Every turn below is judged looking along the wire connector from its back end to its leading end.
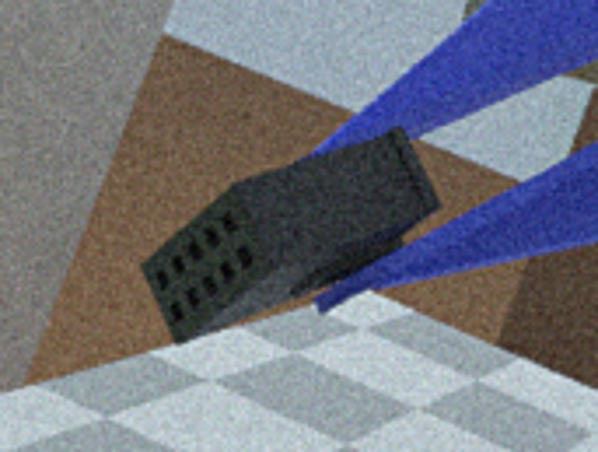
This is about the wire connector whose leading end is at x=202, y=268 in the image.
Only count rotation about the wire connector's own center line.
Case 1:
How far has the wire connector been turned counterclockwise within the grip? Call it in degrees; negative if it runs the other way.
-4
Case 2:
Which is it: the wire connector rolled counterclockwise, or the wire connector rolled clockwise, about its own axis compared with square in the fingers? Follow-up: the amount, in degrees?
clockwise, 4°
